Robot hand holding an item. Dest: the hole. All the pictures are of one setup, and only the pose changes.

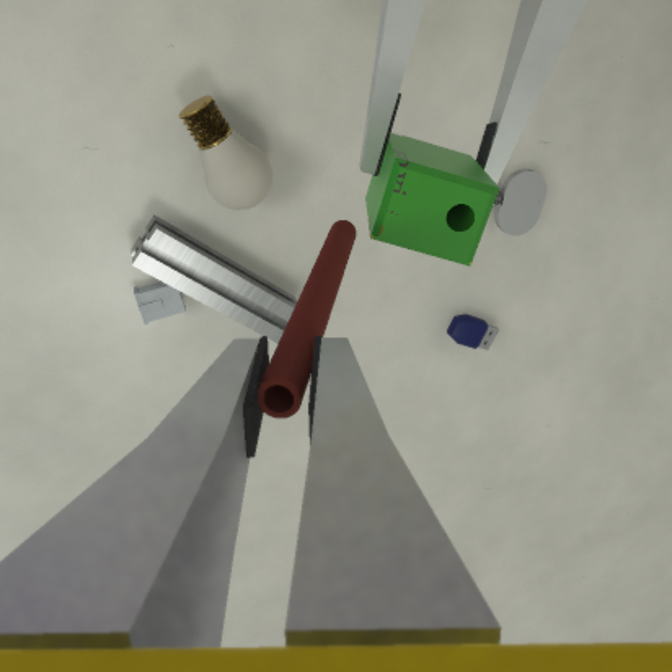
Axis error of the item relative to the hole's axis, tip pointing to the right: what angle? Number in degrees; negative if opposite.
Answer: +6

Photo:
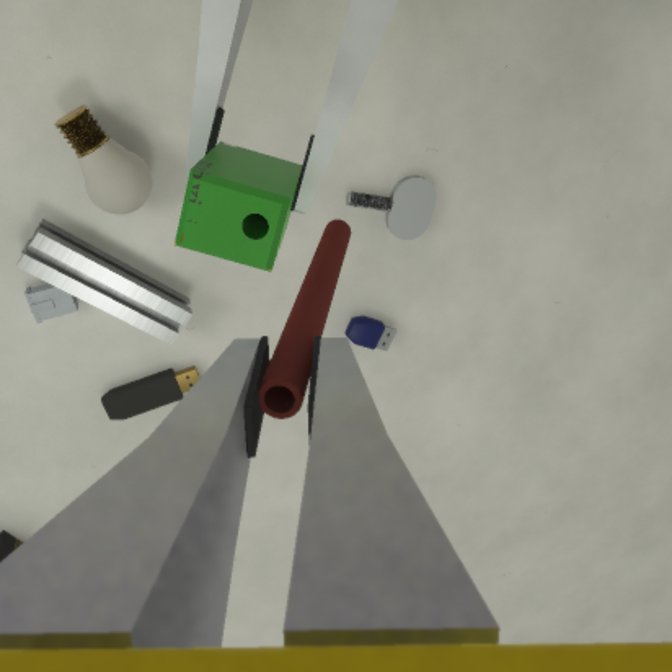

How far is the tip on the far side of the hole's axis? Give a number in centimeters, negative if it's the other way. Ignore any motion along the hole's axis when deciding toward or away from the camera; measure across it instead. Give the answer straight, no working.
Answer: -0.95

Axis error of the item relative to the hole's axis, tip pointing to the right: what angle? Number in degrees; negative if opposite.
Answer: +4

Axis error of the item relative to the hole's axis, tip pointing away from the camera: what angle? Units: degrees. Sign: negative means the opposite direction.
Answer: -1
